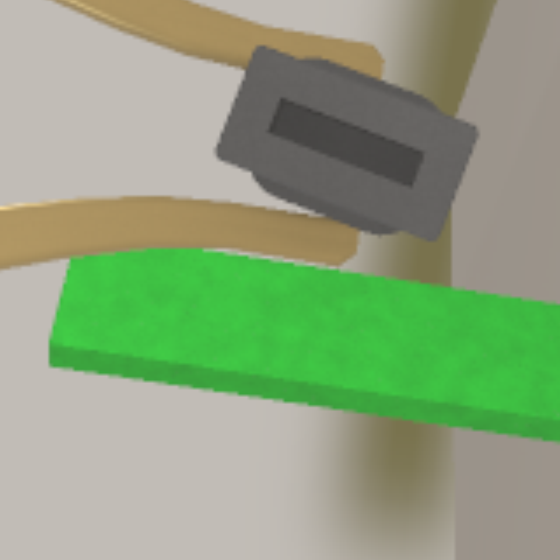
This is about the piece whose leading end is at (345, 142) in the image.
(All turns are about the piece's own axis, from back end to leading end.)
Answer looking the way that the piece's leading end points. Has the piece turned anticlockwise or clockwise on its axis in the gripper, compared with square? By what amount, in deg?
12.8° anticlockwise

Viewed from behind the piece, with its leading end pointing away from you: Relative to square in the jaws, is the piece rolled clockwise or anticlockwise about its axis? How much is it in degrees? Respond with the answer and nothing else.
12.8° anticlockwise

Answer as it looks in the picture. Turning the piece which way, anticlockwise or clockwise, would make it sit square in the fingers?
Anticlockwise

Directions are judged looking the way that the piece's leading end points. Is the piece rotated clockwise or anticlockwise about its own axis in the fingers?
Anticlockwise
